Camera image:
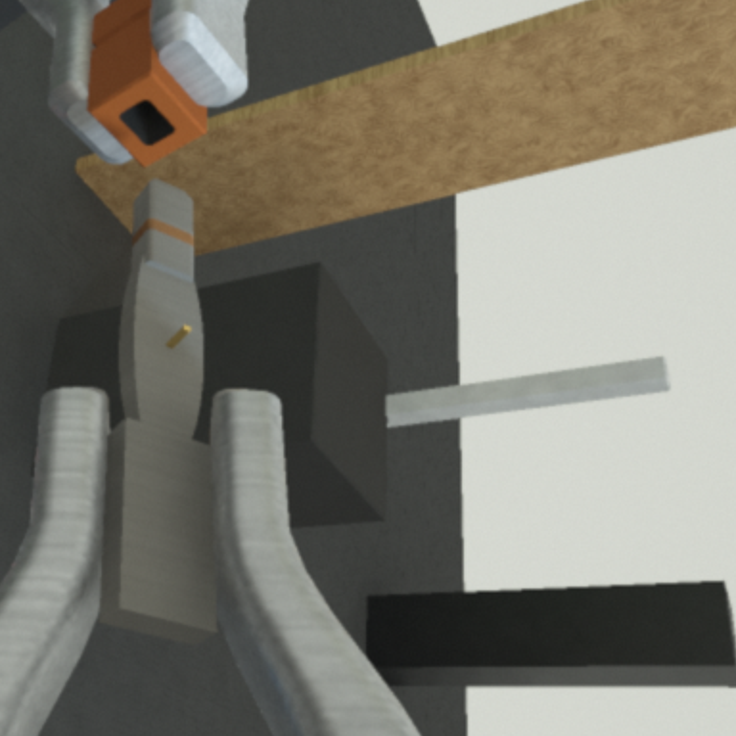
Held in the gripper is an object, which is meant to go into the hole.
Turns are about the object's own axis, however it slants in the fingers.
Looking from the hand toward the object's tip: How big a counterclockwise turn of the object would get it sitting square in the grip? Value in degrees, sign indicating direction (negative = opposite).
30.6
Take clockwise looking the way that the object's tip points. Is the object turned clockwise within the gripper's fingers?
Yes
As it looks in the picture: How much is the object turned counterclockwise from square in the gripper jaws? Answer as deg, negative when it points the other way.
-30.6
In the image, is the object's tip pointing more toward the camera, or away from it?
Away
